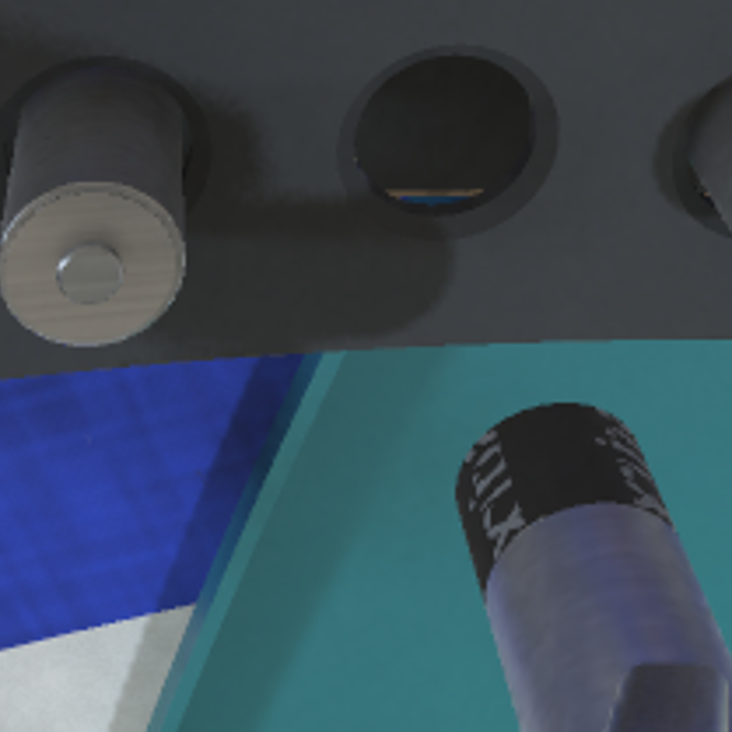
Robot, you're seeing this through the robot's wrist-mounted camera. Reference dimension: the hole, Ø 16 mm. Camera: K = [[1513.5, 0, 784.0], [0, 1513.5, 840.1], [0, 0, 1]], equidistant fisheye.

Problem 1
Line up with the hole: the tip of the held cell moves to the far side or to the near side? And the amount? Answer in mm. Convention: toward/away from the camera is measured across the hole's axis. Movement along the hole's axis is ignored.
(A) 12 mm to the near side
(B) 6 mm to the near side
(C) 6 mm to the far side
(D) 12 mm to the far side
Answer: A
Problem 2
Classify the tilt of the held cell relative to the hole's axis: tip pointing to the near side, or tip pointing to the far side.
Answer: Far side
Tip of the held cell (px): x=549, y=479
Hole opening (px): x=449, y=145
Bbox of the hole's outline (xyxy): [356, 63, 540, 224]
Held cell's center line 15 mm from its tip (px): x=595, y=609
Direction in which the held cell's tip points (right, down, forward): [-0.32, -0.75, 0.58]
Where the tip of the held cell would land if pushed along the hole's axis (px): x=472, y=257
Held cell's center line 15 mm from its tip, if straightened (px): x=597, y=616
